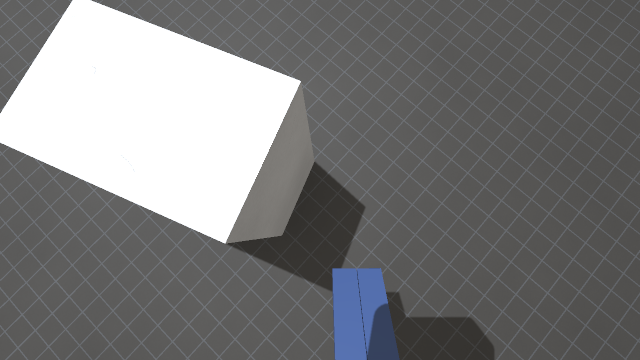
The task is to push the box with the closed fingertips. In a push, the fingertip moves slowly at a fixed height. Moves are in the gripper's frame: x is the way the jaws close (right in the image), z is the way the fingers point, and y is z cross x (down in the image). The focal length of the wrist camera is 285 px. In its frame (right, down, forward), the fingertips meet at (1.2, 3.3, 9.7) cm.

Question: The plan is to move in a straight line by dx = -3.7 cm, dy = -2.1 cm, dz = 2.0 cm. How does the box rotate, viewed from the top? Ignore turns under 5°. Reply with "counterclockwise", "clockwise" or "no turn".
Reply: no turn

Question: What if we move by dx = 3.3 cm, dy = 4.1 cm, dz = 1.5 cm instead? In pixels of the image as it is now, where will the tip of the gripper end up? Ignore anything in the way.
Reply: (420, 305)

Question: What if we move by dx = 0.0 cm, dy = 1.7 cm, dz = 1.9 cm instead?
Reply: (349, 264)

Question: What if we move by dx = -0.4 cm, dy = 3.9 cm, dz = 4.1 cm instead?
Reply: (337, 258)

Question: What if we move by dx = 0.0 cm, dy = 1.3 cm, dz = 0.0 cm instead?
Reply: (354, 299)
